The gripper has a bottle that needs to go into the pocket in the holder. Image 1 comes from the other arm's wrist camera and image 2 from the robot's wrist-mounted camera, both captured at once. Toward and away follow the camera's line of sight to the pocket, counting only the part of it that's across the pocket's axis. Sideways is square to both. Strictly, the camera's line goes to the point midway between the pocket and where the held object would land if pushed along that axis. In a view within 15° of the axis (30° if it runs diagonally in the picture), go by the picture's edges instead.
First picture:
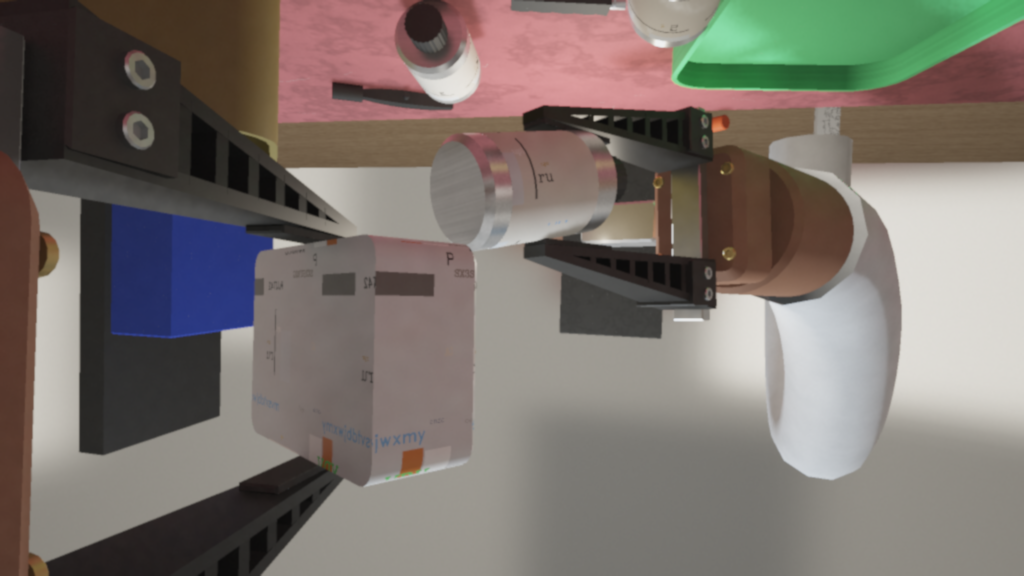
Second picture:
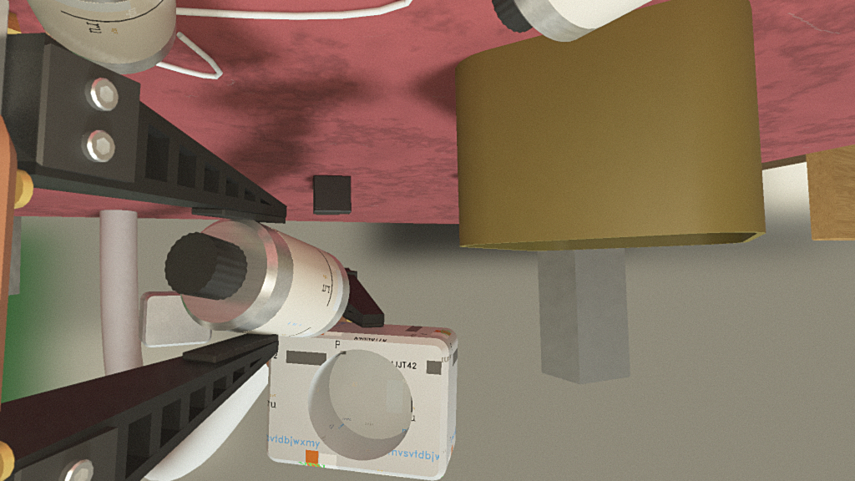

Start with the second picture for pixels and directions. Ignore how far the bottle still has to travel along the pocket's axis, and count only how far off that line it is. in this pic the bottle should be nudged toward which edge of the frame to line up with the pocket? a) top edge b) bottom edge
b
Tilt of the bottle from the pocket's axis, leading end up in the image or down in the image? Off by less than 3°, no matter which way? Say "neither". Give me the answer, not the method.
Down
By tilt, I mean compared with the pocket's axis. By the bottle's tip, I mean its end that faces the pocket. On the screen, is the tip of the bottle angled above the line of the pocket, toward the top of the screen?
No
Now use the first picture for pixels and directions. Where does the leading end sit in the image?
(455, 194)
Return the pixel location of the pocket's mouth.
(395, 344)
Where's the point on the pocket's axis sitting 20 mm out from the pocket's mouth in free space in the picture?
(451, 342)
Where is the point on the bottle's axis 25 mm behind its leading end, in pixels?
(525, 187)
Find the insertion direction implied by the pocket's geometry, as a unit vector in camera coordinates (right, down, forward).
[-0.74, -0.03, -0.67]
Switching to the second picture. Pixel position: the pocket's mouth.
(359, 404)
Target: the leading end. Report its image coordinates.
(311, 293)
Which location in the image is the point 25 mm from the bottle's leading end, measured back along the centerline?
(273, 283)
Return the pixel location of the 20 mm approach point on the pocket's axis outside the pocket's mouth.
(339, 422)
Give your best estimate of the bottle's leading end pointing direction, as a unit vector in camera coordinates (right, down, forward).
[0.28, 0.23, 0.93]
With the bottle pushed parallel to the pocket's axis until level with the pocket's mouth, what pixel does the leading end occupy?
(320, 291)
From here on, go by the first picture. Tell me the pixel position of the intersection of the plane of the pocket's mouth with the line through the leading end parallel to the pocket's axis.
(431, 190)
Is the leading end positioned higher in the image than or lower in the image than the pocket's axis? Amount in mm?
43.6 mm higher
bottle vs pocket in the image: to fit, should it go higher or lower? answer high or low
low
